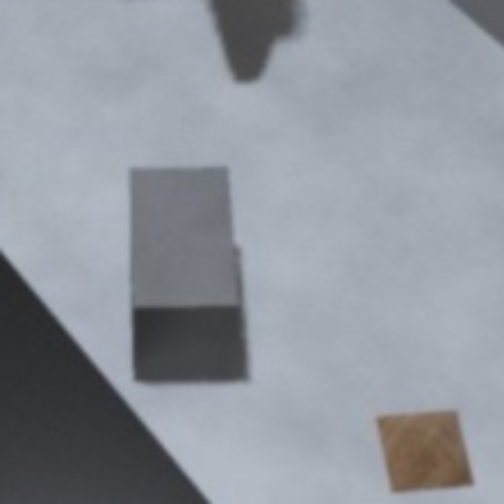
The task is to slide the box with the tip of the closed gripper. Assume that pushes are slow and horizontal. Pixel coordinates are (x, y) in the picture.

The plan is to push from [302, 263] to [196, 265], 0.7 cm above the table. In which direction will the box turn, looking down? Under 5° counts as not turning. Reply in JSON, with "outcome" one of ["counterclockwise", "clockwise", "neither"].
{"outcome": "counterclockwise"}
